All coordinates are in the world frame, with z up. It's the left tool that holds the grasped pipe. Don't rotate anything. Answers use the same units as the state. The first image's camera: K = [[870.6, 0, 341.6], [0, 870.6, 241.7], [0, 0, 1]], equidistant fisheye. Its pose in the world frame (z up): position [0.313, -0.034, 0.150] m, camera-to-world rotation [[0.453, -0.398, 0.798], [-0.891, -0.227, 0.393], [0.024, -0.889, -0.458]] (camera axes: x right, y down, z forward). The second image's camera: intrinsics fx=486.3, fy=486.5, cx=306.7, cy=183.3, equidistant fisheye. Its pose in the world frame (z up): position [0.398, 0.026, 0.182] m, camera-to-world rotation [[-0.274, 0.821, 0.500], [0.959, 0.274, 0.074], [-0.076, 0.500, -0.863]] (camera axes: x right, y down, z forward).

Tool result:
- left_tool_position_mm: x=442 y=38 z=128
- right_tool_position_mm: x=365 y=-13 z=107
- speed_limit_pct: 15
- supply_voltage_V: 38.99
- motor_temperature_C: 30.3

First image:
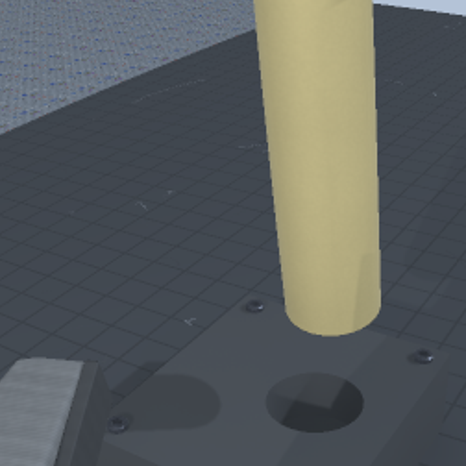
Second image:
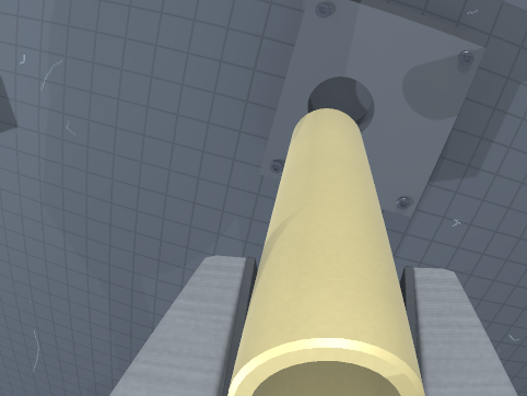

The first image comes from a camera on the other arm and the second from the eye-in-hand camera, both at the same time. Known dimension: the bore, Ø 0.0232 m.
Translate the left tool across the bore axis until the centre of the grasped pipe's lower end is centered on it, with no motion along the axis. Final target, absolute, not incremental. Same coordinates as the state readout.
x=441 y=42 z=128
